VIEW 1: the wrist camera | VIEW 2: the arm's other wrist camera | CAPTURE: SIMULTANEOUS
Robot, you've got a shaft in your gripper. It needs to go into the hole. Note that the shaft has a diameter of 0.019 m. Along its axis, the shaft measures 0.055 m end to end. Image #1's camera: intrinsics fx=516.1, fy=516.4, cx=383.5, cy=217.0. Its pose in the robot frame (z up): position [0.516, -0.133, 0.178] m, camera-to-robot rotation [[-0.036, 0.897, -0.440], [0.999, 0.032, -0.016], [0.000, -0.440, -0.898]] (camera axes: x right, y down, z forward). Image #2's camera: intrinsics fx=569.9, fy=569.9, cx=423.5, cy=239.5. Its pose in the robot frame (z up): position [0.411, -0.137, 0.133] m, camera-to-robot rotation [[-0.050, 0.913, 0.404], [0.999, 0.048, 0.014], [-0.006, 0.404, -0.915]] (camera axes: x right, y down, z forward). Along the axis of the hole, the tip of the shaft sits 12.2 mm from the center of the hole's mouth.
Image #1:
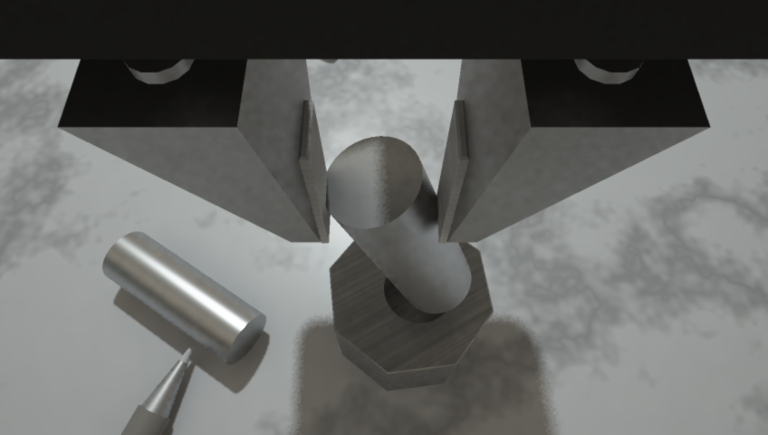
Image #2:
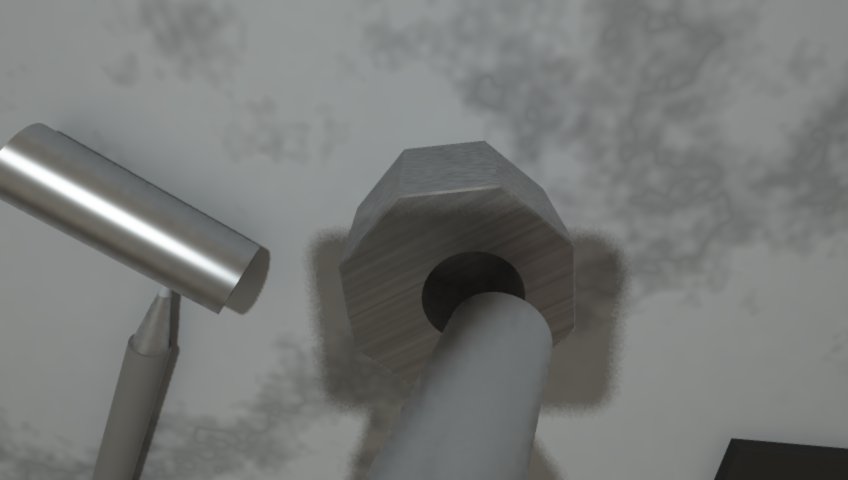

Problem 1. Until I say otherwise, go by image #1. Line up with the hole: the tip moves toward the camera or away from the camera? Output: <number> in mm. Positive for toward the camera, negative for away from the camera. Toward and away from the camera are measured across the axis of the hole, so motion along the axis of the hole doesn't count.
-0.5
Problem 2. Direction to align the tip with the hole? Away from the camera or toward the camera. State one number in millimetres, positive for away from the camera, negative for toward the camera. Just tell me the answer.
0.5
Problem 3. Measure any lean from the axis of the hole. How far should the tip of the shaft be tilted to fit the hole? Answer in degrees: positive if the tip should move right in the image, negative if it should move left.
-17°
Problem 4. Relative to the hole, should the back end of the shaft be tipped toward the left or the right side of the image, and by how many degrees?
Toward the right side, 17 degrees
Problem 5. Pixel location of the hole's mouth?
(419, 288)
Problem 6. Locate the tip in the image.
(436, 279)
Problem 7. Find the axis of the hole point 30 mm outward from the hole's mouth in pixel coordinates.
(426, 248)
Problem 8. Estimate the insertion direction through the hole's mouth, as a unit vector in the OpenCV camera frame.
[0.00, 0.44, 0.90]
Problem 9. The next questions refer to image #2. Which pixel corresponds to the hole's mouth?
(473, 298)
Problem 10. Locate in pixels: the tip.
(498, 339)
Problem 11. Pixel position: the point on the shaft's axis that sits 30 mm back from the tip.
(456, 456)
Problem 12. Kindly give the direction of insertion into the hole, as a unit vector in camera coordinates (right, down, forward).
[0.01, -0.40, 0.91]
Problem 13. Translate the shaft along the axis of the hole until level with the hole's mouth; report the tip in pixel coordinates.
(492, 304)
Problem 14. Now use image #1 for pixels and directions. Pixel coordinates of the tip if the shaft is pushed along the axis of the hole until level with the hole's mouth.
(432, 292)
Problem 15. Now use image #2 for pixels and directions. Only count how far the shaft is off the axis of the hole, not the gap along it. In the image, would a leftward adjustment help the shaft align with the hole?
Yes
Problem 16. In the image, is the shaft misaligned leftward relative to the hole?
No
